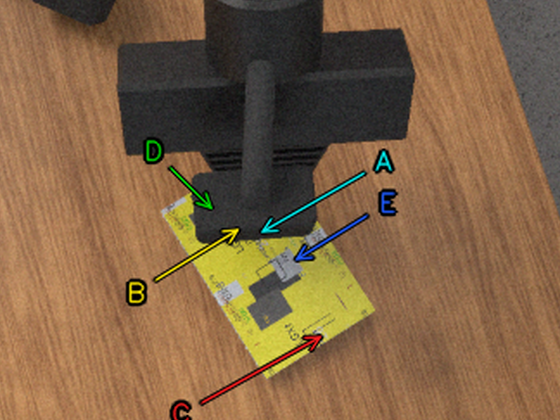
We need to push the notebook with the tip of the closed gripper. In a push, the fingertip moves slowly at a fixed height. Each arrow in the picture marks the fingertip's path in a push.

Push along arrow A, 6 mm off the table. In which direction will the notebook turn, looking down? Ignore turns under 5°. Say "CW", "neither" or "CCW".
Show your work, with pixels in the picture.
The push goes from (364, 173) to (262, 231).
In the picture, it goes mostly left.
The center of mass is at (267, 261).
The push's line passes above the center of mass.
Pushing left, above the center of mass, turns it counterclockwise.
Answer: CCW
